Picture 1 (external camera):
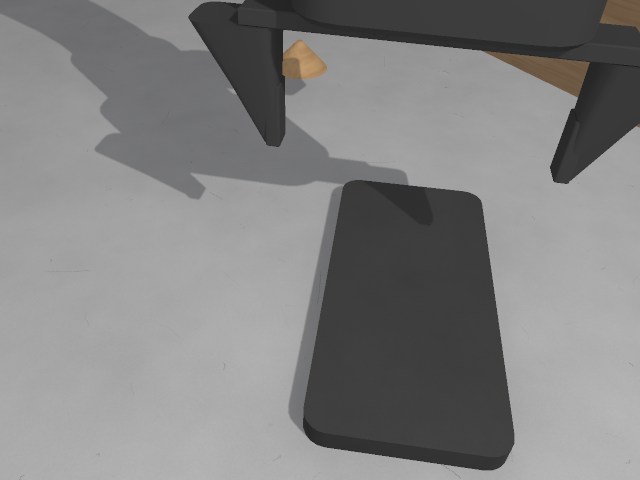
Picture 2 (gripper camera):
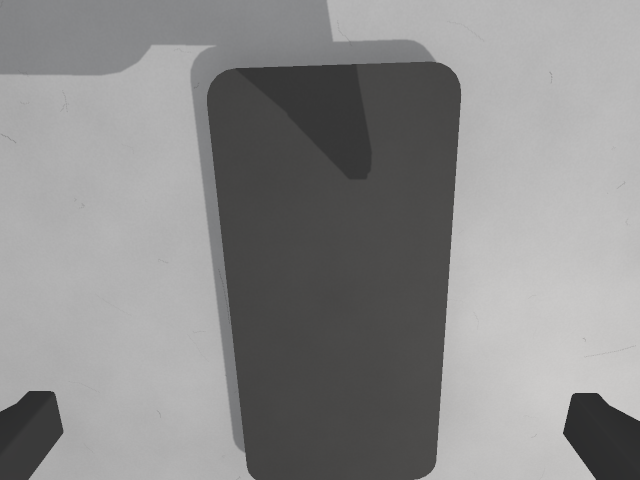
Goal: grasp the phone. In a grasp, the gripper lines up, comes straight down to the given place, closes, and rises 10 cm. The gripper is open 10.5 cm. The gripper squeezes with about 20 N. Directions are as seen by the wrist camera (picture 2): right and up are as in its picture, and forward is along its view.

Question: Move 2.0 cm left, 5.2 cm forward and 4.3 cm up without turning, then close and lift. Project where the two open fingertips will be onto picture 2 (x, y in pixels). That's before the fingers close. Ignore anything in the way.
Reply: (96, 215) and (416, 218)

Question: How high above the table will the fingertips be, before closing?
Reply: 0.7 cm

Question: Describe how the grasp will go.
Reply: A finger hits the phone on the way in.

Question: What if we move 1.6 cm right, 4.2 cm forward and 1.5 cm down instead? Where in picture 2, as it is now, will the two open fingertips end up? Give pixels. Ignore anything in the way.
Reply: (197, 404) and (541, 405)

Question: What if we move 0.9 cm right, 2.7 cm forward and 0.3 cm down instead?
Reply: (154, 384) and (544, 386)

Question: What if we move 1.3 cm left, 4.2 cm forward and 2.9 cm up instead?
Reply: (99, 261) and (444, 264)

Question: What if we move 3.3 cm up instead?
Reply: (60, 249) and (566, 253)
